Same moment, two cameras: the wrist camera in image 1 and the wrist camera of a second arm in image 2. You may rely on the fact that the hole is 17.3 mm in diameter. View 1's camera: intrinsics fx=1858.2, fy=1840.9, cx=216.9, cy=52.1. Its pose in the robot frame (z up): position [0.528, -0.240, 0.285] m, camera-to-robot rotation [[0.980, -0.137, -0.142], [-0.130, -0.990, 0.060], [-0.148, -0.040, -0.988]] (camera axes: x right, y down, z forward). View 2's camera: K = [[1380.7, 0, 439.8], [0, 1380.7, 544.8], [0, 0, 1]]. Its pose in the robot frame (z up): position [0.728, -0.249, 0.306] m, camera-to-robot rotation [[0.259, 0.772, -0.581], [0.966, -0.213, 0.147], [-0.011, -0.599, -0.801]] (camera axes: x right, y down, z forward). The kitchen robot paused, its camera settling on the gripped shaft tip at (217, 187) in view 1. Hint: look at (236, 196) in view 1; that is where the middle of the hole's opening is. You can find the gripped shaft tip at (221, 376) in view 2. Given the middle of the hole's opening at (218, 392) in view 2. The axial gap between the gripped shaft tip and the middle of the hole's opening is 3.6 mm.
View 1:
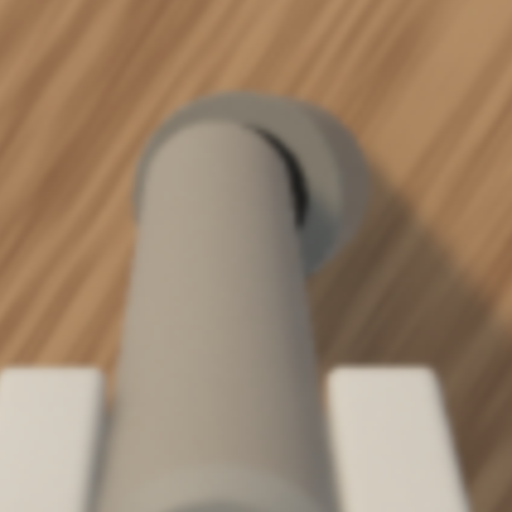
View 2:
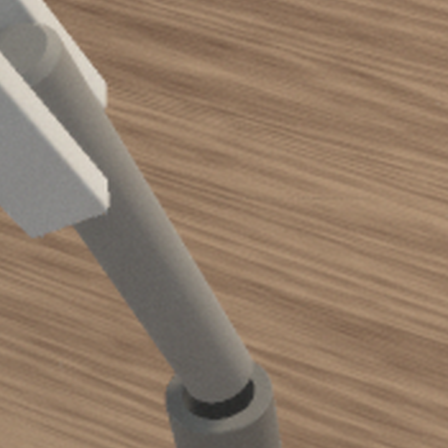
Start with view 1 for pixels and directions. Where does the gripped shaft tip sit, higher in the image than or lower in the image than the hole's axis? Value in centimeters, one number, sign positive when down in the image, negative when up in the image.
-0.12
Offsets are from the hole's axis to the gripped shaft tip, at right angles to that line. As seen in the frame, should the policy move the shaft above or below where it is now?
Below
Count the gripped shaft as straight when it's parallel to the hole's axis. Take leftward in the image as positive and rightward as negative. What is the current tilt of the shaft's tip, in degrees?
8°
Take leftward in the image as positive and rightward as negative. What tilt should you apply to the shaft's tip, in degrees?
-8°
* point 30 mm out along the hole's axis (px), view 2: (199, 298)
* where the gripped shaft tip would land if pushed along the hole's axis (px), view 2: (223, 386)
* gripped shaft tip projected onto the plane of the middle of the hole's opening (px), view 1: (221, 186)
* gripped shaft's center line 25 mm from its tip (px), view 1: (217, 248)
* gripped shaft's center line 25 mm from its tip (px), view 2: (181, 314)
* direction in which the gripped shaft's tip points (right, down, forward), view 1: [0.00, -0.18, 0.98]
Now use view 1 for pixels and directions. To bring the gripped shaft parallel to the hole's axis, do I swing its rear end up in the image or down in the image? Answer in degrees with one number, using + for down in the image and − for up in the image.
-13
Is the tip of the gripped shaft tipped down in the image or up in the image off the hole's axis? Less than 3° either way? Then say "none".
up
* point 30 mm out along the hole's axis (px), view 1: (196, 207)
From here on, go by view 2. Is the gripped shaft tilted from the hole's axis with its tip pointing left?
no
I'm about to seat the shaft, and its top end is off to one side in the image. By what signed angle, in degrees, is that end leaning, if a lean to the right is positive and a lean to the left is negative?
-14°
